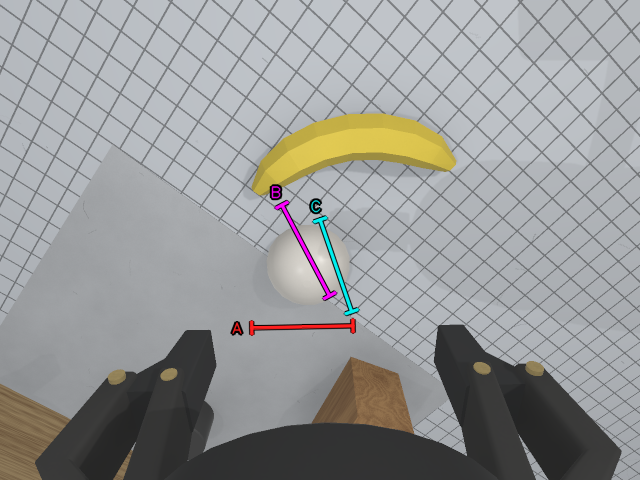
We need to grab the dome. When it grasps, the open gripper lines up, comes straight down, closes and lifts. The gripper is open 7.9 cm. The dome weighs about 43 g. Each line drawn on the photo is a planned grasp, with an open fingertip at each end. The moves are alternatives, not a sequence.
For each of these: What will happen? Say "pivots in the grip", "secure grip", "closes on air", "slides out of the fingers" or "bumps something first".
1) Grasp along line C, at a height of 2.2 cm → slides out of the fingers
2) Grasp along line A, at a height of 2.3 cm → closes on air
